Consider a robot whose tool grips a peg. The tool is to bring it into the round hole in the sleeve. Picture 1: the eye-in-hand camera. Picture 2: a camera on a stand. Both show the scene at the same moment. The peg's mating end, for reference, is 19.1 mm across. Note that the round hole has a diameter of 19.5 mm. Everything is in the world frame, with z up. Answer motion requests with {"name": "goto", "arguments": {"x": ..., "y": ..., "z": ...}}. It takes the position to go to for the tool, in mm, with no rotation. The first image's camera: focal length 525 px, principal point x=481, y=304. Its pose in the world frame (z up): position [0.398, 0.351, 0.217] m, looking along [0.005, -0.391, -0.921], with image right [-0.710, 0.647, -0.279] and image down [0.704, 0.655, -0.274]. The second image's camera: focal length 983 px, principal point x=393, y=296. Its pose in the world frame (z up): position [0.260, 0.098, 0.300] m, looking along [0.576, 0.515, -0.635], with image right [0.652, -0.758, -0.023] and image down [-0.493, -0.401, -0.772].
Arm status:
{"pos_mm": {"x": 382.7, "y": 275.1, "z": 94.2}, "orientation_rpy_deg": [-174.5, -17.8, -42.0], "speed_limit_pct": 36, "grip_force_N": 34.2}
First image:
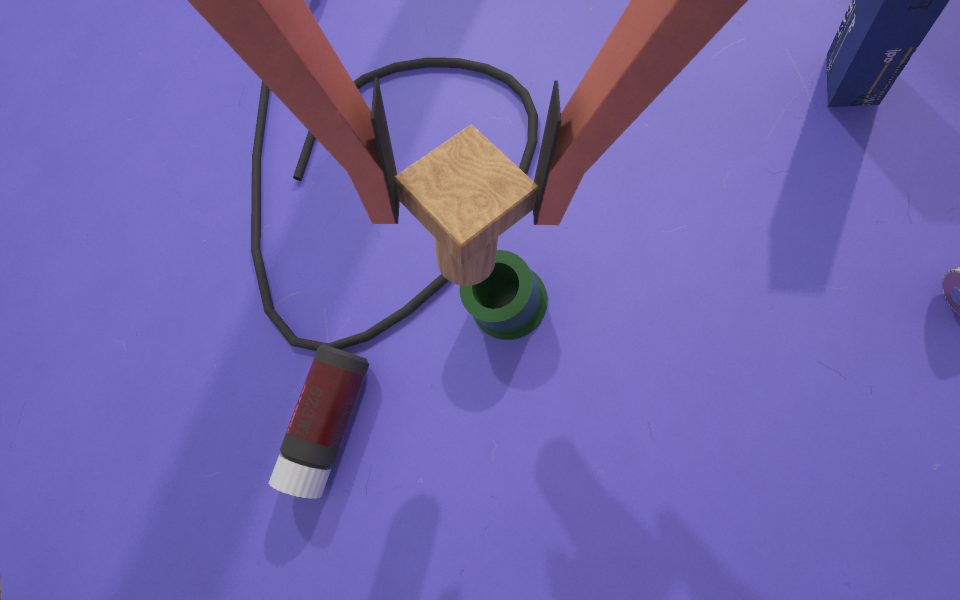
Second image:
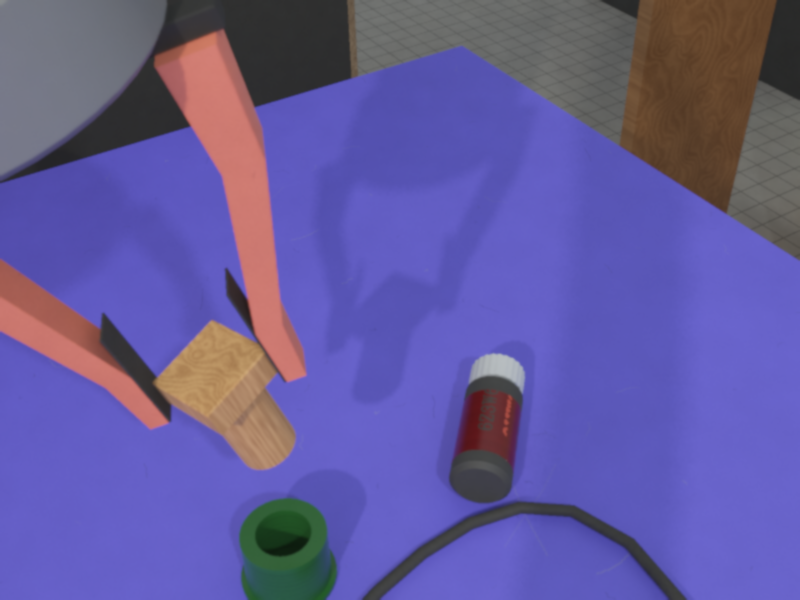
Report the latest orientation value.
[-174.5, -17.8, -42.0]
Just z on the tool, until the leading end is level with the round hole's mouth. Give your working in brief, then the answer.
Now at {"x": 382.7, "y": 275.1, "z": 94.2}
Move by {"x": 0.0, "y": 0.0, "z": -38.8}
x: 382.7 + 0.0 = 382.7
y: 275.1 + 0.0 = 275.1
z: 94.2 - 38.8 = 55.4
Answer: {"name": "goto", "arguments": {"x": 382.7, "y": 275.1, "z": 55.4}}
